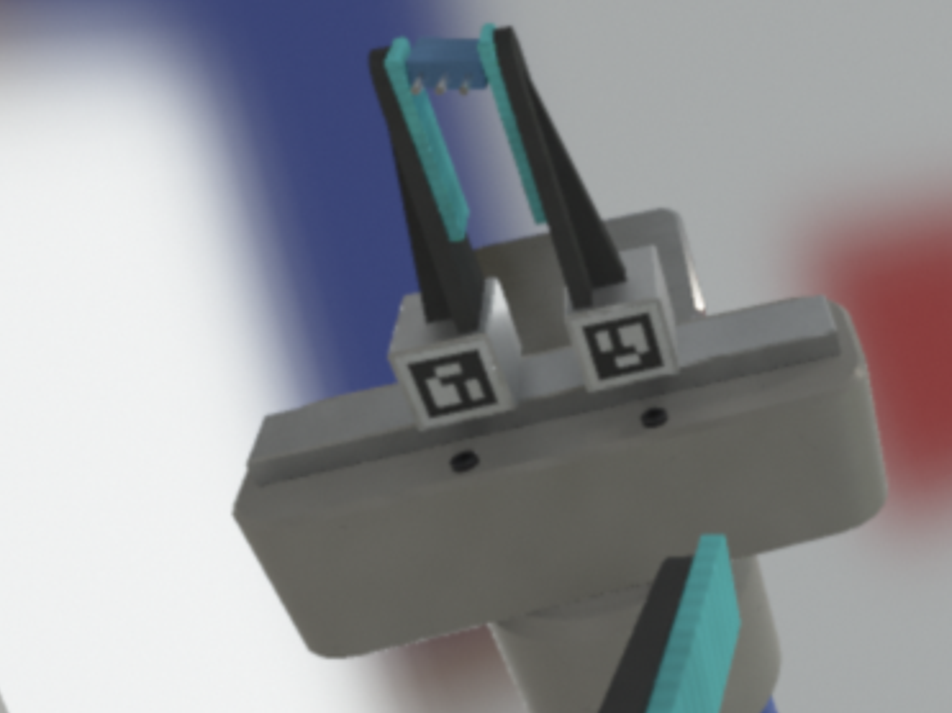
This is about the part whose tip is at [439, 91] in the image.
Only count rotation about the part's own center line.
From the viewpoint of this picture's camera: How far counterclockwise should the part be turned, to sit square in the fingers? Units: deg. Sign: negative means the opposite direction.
11
